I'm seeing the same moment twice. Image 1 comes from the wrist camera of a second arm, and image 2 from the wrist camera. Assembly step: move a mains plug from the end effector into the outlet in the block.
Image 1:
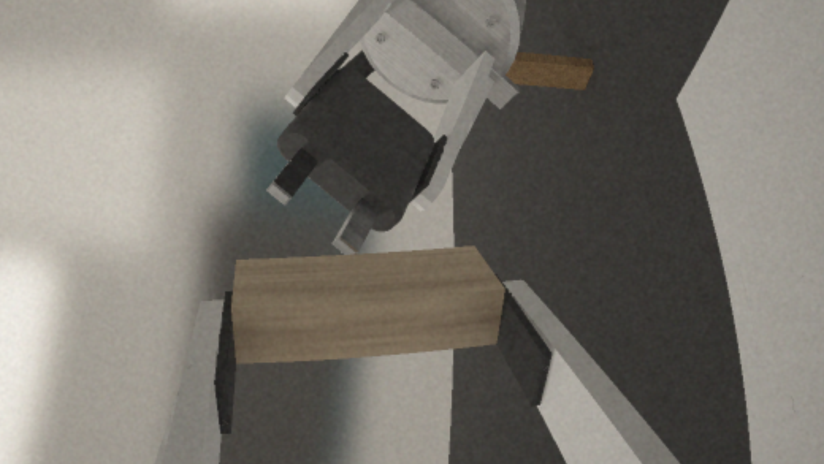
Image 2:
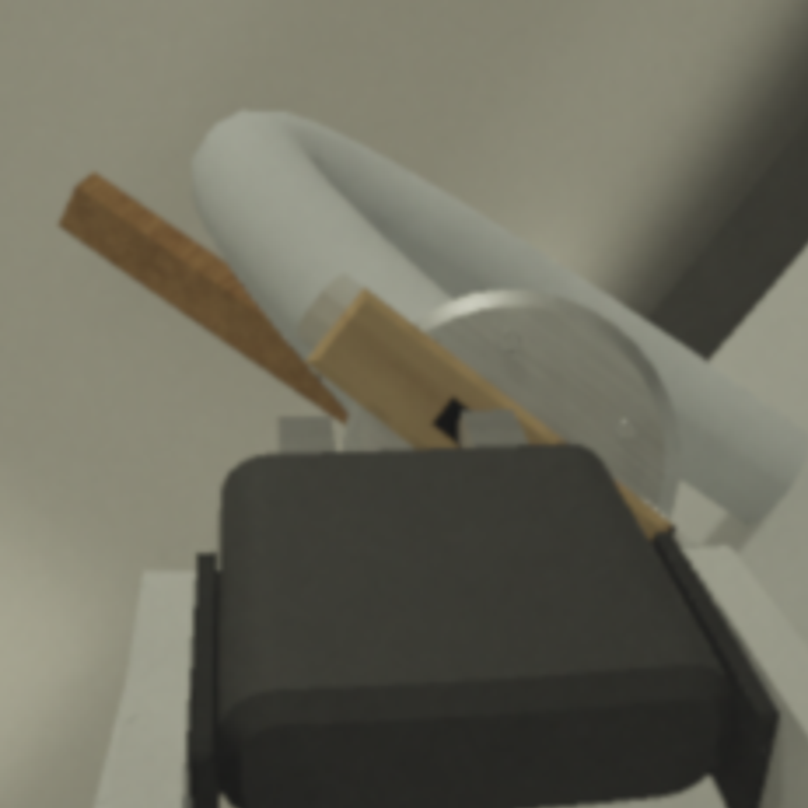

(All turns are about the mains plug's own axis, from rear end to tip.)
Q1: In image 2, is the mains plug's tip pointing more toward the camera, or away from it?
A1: away
